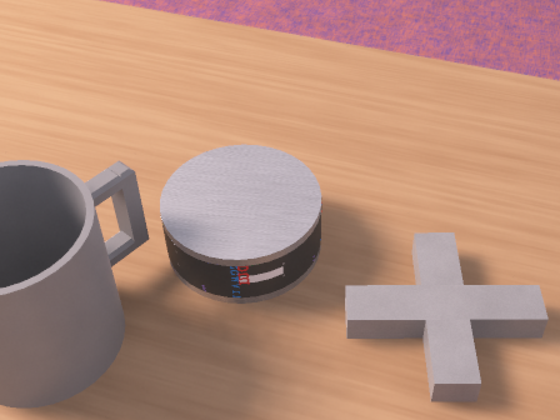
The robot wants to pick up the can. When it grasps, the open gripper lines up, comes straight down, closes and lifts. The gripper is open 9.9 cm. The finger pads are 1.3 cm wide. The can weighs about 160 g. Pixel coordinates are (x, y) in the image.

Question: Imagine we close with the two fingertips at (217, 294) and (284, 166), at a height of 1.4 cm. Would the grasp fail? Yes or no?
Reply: No
